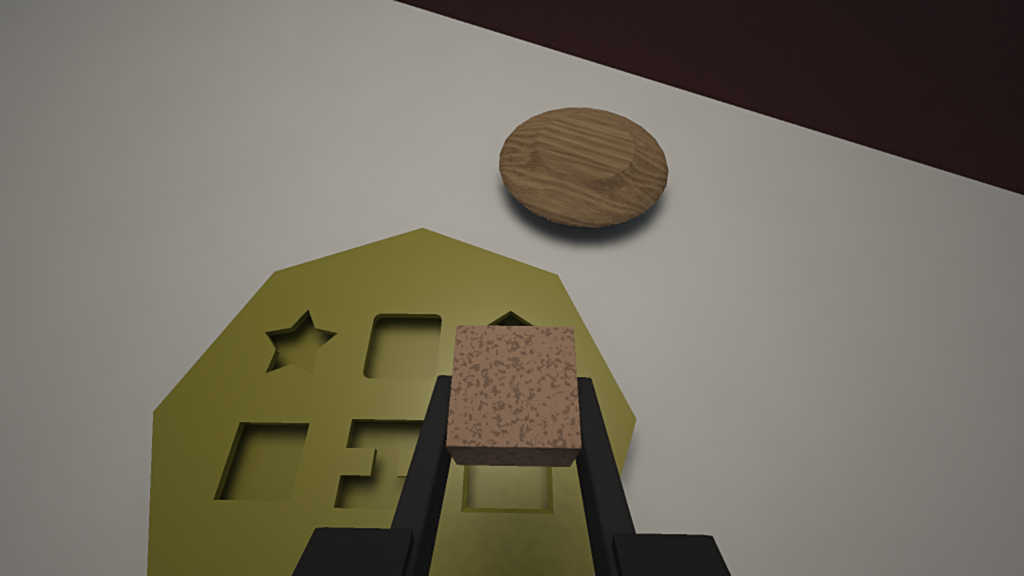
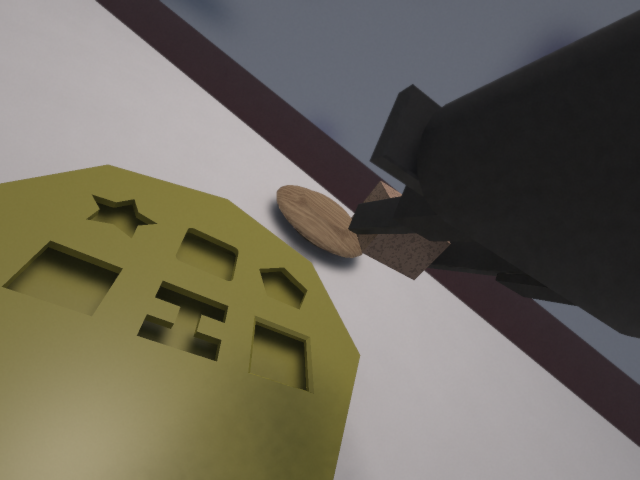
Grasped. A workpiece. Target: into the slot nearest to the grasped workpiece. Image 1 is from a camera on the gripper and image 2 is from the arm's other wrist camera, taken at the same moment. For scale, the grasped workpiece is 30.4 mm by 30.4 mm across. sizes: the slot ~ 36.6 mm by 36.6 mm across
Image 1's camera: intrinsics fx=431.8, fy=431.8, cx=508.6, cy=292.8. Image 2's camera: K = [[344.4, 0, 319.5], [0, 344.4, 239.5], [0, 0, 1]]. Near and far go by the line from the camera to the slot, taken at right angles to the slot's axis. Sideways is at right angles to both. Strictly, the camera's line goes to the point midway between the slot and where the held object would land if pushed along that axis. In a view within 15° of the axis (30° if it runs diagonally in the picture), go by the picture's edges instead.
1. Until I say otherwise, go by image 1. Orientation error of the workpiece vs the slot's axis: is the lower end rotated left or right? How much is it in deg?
0.0°
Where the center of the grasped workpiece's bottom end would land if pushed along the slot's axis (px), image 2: (286, 355)
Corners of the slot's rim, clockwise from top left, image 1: (471, 423), (546, 424), (548, 508), (465, 507)
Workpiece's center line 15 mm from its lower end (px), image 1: (514, 393)
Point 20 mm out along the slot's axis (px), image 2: (301, 332)
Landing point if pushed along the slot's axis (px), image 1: (513, 465)
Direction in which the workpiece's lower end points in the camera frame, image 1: [0.01, 0.52, 0.85]
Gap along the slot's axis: 0.0884 m
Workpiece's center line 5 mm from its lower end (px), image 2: (387, 240)
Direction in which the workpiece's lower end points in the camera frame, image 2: [-0.55, 0.72, 0.42]
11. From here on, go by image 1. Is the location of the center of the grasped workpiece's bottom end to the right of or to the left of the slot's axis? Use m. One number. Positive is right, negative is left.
0.0025
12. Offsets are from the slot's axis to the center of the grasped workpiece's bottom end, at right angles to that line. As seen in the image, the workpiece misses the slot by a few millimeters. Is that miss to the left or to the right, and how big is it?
To the right, 2.5 mm
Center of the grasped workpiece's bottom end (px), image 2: (381, 247)
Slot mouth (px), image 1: (508, 464)
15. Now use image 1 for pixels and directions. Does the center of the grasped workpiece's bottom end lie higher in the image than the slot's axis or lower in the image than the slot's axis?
Lower
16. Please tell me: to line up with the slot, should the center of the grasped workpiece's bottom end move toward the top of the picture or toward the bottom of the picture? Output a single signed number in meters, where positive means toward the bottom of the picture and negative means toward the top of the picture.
-0.0007
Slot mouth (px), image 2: (282, 352)
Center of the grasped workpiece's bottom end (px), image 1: (514, 410)
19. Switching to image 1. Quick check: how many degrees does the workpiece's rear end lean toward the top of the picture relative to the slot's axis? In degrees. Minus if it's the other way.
0.0
